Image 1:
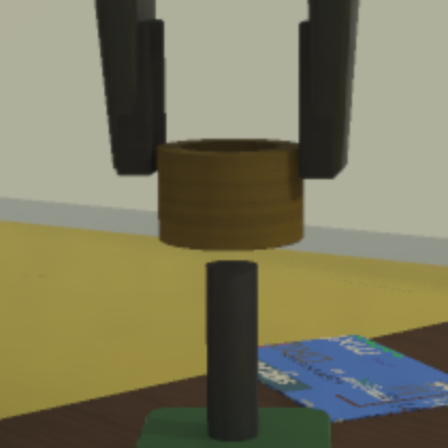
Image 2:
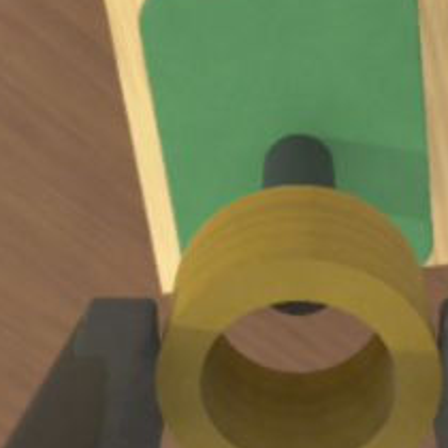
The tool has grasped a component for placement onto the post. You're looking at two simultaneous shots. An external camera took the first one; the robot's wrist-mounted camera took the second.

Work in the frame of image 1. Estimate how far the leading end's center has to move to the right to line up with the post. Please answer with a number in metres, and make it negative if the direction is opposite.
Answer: 0.0000
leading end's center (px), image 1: (231, 238)
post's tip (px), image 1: (231, 264)
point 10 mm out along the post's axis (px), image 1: (231, 218)
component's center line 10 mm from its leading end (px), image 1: (230, 192)
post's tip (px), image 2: (298, 277)
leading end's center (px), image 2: (298, 299)
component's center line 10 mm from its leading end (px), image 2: (298, 340)
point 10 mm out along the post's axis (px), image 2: (298, 316)
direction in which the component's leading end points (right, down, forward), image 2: [0.00, -0.46, 0.89]
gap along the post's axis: 0.0058 m
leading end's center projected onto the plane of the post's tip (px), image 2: (298, 277)
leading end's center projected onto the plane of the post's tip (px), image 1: (231, 264)
